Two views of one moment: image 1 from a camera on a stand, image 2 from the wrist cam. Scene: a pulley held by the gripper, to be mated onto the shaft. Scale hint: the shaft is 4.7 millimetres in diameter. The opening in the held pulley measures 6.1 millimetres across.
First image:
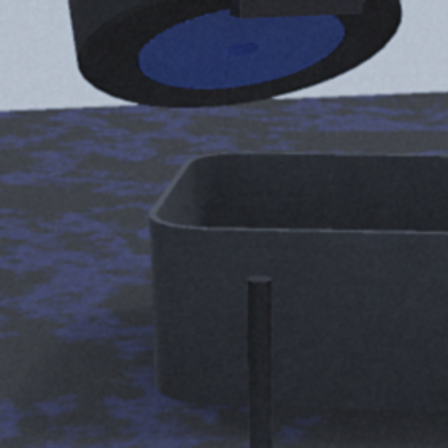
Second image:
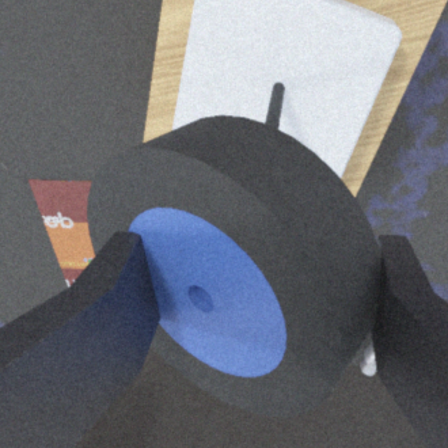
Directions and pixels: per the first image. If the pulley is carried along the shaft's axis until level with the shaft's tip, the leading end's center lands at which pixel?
[244, 282]

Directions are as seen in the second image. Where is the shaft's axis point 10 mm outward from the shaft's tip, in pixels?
[264, 164]

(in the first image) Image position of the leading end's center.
[241, 49]

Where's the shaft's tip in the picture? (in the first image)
[259, 278]

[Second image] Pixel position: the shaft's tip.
[267, 148]

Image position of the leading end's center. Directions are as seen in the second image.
[258, 249]

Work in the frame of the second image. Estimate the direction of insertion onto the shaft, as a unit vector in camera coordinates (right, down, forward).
[0.00, -0.60, 0.80]

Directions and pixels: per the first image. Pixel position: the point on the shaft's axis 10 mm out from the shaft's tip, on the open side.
[259, 226]

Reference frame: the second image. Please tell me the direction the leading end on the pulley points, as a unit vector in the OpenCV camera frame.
[0.49, -0.49, 0.72]

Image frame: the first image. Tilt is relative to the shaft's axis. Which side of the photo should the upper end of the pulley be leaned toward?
The right.

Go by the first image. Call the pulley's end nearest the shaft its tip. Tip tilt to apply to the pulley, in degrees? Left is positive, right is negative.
+9°

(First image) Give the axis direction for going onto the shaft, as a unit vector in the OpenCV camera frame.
[0.00, 0.93, 0.37]

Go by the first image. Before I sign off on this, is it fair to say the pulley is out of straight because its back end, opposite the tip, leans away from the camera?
Yes

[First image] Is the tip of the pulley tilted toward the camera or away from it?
toward

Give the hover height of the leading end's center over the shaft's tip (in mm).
42.4 mm

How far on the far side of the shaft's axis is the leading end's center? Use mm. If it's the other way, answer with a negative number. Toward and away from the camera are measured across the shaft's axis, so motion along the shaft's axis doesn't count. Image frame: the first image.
-2.4

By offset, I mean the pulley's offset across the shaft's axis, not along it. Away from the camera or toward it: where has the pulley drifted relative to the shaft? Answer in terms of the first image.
Toward it

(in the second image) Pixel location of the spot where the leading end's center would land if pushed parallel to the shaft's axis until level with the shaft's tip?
[272, 160]

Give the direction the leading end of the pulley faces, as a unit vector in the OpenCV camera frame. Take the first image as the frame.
[0.16, 0.98, -0.11]

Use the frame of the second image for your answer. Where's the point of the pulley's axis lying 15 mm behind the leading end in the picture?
[212, 289]

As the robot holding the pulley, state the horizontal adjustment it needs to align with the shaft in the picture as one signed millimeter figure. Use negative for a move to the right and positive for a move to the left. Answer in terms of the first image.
-2.9 mm

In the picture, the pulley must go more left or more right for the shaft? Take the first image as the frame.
More right

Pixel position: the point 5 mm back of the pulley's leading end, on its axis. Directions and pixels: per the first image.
[237, 22]
